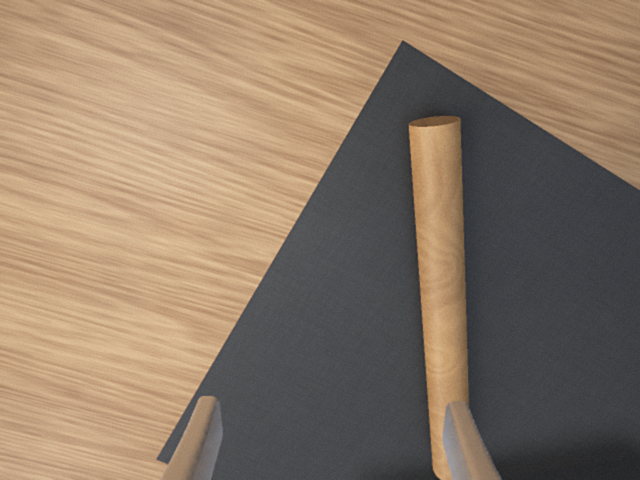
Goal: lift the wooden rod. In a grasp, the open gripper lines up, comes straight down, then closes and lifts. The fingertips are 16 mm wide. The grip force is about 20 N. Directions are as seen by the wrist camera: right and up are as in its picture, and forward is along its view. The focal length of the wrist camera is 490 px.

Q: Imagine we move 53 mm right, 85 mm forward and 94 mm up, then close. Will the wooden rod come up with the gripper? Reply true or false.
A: true

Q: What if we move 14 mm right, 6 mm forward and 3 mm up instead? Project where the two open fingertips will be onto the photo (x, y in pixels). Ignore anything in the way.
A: (273, 398) and (487, 402)

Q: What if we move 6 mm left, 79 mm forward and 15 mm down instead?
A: (244, 385) and (385, 388)

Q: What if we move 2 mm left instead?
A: (213, 416) and (436, 421)

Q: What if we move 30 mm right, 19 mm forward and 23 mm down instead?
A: (327, 467) and (523, 472)

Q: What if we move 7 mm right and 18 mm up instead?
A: (247, 351) and (470, 355)

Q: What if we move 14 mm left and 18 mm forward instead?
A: (188, 396) and (384, 400)
